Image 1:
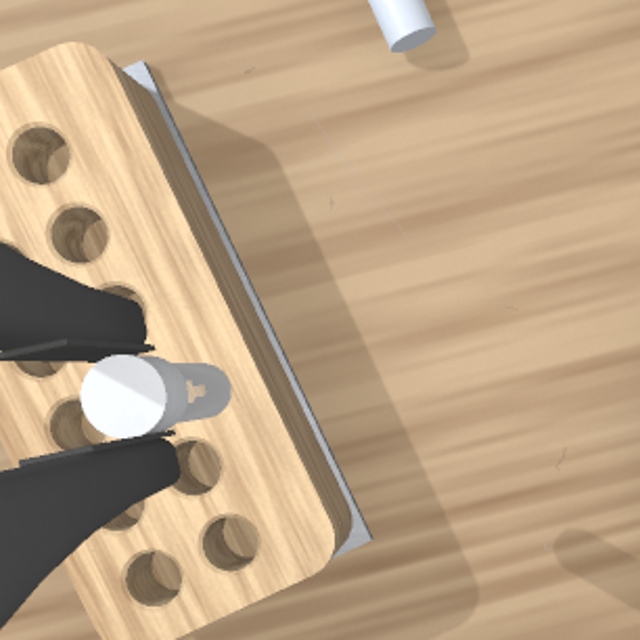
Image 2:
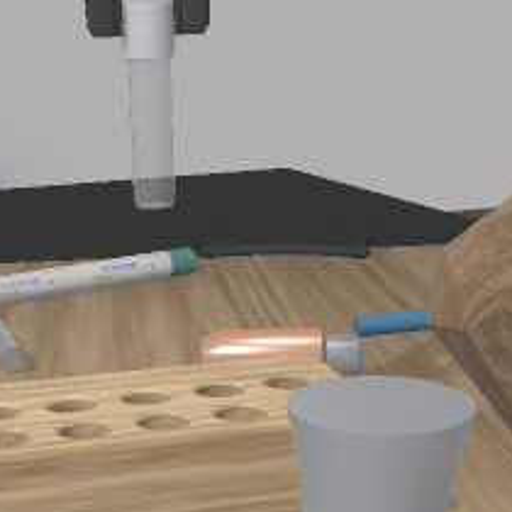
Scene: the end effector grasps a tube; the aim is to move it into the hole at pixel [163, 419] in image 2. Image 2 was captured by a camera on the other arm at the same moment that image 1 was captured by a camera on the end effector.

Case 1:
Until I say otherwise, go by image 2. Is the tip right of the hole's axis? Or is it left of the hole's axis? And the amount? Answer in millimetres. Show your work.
Tip at (154, 205), hole at (163, 419)
Gap along the axis ≈ 38.9 mm
Pushed straight in, it lands at (160, 370)
Its miss has a component of 1.6 px left
Scale that way ≈ 4.31 px/mm
Offset = 1.6 / 4.31 = 0.4 mm
Answer: 0.4 mm left

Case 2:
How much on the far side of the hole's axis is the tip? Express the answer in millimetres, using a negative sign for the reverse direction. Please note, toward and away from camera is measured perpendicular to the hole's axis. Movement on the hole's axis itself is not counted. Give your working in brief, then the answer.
Image 2: tip at (154, 205), hole at (163, 419)
Image 1: tip at (205, 390), hole at (76, 427)
Let g be the gap along the axis, d the offset away from image 2's camera, and s the offset to the right in image 2
s ≈ -0.4 mm
In image 2 it looks 48.9 mm out along the axis: 0.95 g + 0.33 d = 48.9
In image 1 it looks -20.8 mm out along the axis: 0.35 g - 0.93 d - 0.07 s = -20.8
Solving: g = 38.6 mm, d = 36.9 mm
Answer: +36.9
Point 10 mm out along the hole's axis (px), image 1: (57, 430)
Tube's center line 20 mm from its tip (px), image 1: (170, 393)
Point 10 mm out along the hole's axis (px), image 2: (162, 374)
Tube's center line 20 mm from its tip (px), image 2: (151, 111)
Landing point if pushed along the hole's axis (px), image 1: (254, 387)
